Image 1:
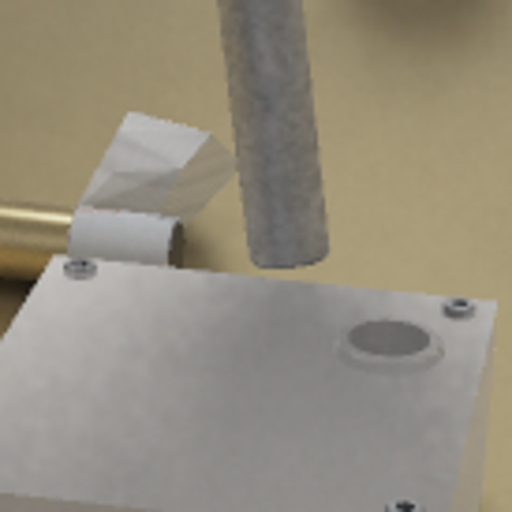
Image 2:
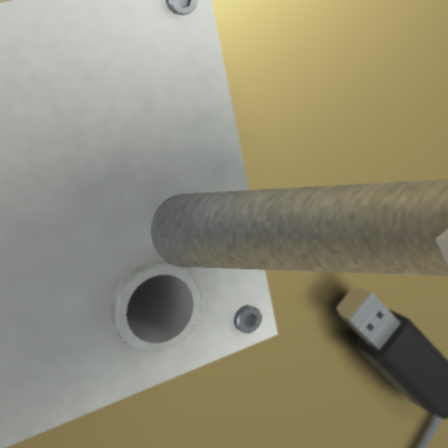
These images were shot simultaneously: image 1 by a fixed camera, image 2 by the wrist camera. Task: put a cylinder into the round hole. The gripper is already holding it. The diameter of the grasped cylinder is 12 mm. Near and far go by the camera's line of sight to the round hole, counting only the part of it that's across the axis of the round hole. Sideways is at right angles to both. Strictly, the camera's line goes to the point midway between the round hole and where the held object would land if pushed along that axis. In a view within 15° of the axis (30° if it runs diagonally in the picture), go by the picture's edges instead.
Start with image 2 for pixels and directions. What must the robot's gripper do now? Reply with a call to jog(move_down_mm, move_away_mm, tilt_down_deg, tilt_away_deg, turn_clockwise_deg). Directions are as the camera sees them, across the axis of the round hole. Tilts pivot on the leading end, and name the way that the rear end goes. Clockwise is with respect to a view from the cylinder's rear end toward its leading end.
jog(13.0, 9.3, 14, 1, 0)
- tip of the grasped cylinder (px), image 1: x=290, y=260
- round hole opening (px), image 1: x=389, y=338
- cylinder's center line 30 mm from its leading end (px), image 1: x=265, y=50
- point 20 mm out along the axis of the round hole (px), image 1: x=396, y=209
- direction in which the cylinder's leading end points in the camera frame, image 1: [0.10, 0.90, 0.43]
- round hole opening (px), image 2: x=160, y=309
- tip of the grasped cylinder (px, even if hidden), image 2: x=181, y=230
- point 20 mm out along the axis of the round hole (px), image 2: x=210, y=342
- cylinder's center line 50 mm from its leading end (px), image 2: x=375, y=228
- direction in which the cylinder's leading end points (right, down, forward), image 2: [-0.68, 0.03, 0.73]
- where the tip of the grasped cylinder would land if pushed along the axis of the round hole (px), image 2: x=159, y=219
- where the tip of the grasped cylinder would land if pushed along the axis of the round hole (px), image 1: x=288, y=317
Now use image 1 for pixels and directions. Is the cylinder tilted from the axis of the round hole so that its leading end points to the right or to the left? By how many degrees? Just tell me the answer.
right, 9°
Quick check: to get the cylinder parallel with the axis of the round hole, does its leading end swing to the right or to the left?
left
